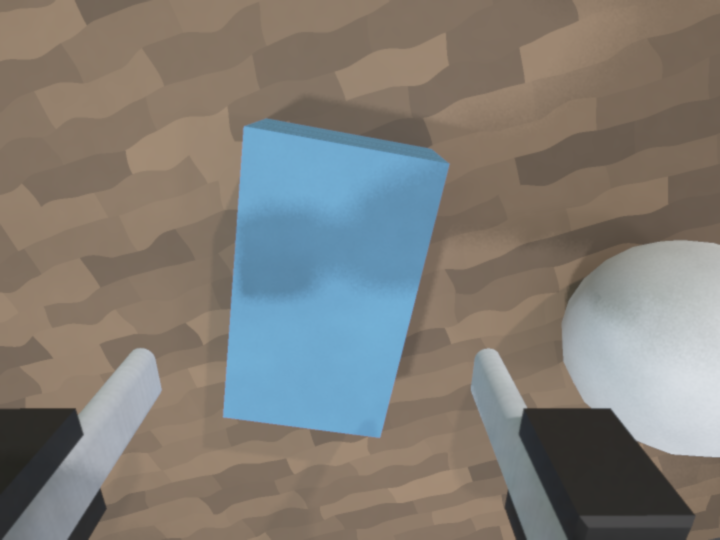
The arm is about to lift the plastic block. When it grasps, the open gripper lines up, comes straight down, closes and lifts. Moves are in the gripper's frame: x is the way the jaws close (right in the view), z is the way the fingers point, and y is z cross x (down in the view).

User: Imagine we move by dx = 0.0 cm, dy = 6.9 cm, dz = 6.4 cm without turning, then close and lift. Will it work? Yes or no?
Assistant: No

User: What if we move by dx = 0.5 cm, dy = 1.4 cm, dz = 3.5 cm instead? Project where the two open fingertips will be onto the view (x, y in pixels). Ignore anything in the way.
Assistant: [225, 343] and [457, 343]

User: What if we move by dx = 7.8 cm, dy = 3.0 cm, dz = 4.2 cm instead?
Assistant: [431, 369] and [643, 369]
